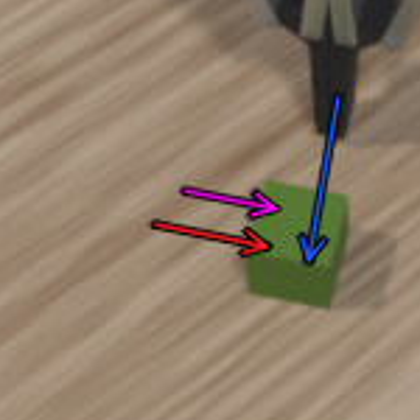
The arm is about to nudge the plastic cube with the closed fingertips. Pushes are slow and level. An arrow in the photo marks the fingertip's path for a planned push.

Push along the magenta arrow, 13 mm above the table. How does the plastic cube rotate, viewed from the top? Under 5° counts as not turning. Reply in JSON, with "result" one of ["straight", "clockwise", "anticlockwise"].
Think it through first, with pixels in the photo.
The push goes from (184, 190) to (275, 208).
In the photo, it goes mostly right.
The center of mass is at (298, 244).
The push's line passes above the center of mass.
Pushing right, above the center of mass, turns it clockwise.
Answer: {"result": "clockwise"}
